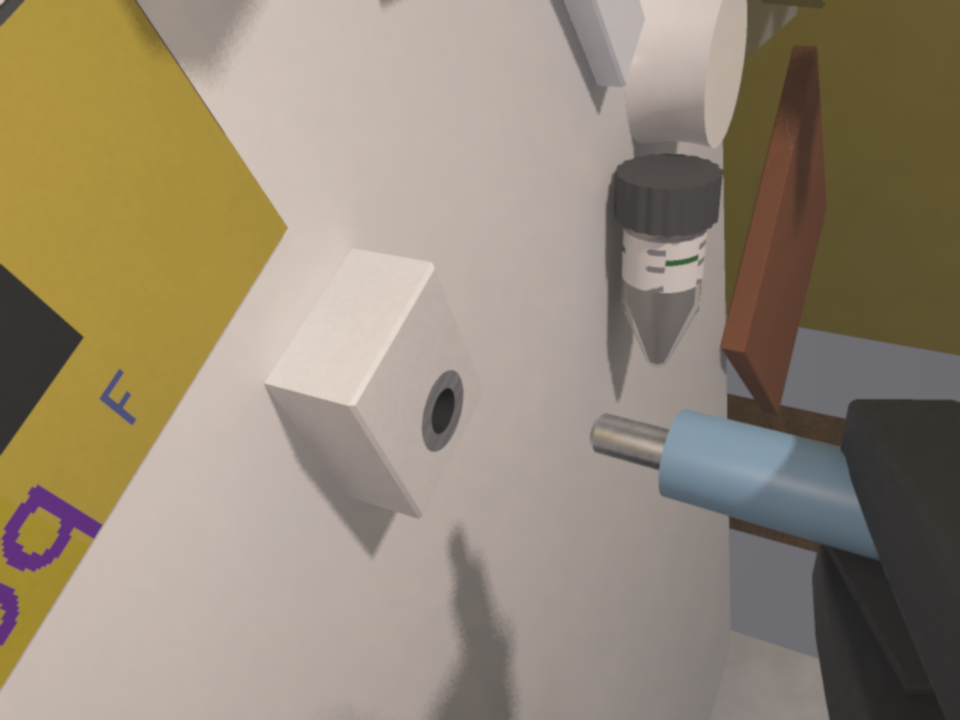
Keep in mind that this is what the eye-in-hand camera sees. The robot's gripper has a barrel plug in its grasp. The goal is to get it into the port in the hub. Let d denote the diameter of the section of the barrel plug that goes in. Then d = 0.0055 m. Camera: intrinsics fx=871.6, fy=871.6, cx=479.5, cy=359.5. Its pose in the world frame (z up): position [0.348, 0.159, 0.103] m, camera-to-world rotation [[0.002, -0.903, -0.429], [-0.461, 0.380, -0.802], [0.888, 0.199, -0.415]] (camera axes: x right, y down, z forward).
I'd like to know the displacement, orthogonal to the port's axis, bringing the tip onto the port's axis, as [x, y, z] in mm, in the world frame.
[3.4, 9.9, 0.0]
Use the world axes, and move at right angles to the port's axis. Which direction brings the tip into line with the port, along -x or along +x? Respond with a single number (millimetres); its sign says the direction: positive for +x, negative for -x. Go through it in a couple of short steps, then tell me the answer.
Move toward the bottom of the picture ≈ 2.3 mm, along [-0.85, 0.53, 0.00]
Move to the far side ≈ -10.3 mm, along [-0.53, -0.85, 0.00]
x: 2.3 × -0.85 + -10.3 × -0.53 = 3.5 mm
Answer: 3.5
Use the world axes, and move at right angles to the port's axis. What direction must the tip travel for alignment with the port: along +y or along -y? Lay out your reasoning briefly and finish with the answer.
Move toward the bottom of the picture ≈ 2.3 mm, along [-0.85, 0.53, 0.00]
Move to the far side ≈ -10.3 mm, along [-0.53, -0.85, 0.00]
y: 2.3 × 0.53 + -10.3 × -0.85 = 10.0 mm
Answer: +y
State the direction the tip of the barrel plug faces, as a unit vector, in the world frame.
[-0.01, -0.06, -1.00]
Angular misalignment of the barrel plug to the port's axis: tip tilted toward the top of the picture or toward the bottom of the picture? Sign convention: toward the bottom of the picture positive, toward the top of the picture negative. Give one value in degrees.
-1
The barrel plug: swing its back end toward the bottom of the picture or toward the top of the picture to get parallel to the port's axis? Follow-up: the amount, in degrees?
up, 1°
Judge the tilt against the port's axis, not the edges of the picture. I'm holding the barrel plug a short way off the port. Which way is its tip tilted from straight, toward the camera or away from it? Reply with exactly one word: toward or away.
away
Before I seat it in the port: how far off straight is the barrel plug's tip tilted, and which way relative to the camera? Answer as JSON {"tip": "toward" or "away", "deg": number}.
{"tip": "away", "deg": 3}
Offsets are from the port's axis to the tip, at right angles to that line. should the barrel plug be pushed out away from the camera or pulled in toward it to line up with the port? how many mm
pulled in toward the camera, 10.3 mm
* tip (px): [595, 431]
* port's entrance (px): [443, 411]
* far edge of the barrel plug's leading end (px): [600, 432]
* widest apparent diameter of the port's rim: 47 px
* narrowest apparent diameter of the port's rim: 21 px
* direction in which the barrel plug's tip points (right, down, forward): [-0.86, -0.21, 0.47]
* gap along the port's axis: 17.8 mm
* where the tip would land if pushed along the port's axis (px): [478, 402]
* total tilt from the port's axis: 3°
